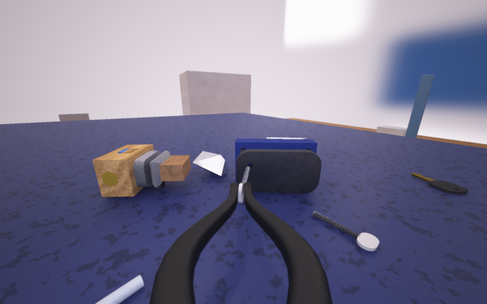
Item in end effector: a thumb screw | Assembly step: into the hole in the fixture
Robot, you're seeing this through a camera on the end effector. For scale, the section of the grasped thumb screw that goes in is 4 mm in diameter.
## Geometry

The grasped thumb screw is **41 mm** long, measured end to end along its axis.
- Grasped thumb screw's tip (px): [248, 168]
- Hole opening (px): [250, 165]
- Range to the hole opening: 15.9 cm
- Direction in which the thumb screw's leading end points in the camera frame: [0.17, -0.40, 0.90]
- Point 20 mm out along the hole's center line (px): [250, 174]
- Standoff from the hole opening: 1 mm
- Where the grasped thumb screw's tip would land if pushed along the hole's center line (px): [248, 167]
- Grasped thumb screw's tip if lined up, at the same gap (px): [250, 165]
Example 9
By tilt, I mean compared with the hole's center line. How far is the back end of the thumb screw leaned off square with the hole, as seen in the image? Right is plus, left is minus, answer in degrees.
-7°
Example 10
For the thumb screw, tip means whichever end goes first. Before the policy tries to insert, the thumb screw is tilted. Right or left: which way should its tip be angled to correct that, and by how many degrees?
Left, 7 degrees
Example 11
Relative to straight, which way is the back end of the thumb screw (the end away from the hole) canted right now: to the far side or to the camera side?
Far side
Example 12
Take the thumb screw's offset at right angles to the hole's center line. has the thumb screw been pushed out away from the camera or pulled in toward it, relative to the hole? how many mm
pushed out away from the camera, 2 mm
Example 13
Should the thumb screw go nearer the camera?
Yes
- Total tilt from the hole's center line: 10°
